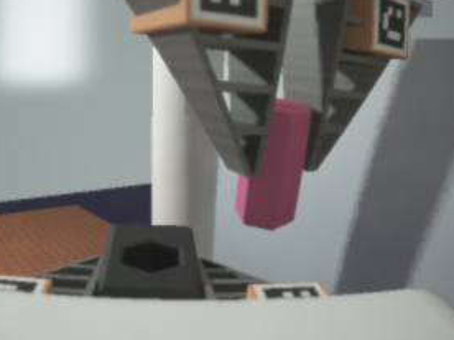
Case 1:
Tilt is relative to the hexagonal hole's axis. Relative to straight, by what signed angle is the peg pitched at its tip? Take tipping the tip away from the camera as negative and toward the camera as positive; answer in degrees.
-3°

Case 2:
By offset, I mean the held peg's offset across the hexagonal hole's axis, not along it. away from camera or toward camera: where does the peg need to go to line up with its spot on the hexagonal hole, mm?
toward camera, 7.5 mm

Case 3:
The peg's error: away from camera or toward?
Away from the camera.

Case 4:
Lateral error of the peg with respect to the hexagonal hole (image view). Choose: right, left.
Right

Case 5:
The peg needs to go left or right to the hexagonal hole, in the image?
Left

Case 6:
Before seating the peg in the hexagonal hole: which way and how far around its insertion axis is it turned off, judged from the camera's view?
counterclockwise 5°

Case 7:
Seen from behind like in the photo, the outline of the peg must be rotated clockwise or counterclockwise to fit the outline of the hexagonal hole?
clockwise

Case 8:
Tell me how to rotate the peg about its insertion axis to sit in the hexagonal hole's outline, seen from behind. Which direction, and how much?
Clockwise, 5 degrees
